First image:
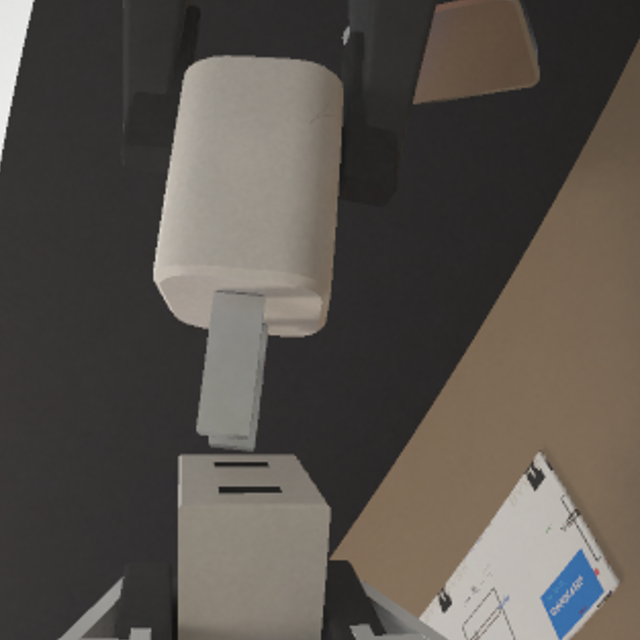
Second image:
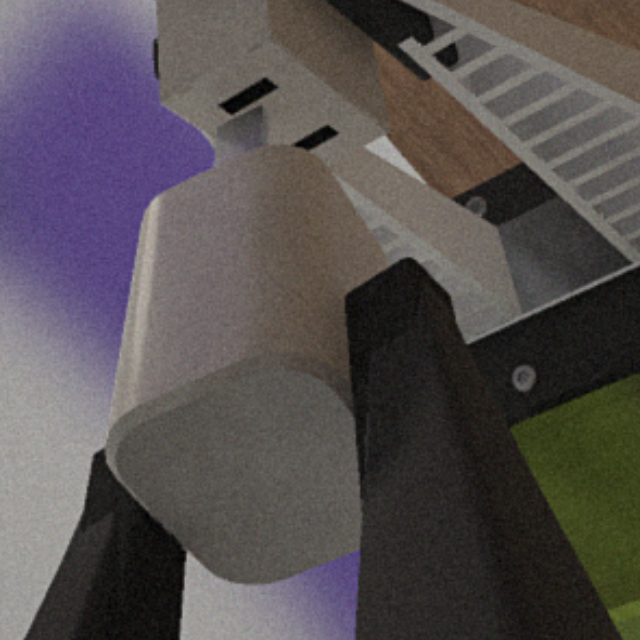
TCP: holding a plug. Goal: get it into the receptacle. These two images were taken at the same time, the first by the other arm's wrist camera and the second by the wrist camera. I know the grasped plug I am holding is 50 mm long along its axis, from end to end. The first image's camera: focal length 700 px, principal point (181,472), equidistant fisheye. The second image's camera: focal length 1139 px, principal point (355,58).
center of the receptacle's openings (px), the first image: (245,476)
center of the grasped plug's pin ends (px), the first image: (227,443)
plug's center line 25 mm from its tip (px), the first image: (249,259)
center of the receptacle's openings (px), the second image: (280,119)
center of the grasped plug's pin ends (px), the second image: (268,156)
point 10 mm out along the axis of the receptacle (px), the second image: (288,183)
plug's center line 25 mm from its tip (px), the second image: (268,288)
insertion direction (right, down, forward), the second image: [-0.14, -0.73, 0.67]
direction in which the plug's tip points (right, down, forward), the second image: [-0.06, -0.48, 0.87]
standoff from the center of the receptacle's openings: 4.4 mm
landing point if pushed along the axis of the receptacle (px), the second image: (265,128)
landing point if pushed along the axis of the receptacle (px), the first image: (226,476)
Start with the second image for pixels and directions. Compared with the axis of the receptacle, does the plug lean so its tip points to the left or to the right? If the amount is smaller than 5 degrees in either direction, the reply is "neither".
neither
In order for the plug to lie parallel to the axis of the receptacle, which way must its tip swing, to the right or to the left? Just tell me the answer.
left
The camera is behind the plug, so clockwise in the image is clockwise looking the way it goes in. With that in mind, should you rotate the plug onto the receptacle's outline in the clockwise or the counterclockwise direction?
Rotate it in the counterclockwise direction.
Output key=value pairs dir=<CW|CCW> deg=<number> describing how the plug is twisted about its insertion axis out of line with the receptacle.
dir=CW deg=10
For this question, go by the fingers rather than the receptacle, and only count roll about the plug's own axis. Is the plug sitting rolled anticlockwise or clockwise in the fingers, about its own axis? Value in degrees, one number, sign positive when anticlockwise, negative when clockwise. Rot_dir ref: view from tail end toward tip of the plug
-10
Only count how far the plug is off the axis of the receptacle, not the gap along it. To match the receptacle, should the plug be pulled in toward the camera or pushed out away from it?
Pulled in
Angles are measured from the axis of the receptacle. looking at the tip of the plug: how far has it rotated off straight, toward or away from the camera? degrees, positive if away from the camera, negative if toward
+19°
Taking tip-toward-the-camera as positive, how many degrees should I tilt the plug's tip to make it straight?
19 degrees
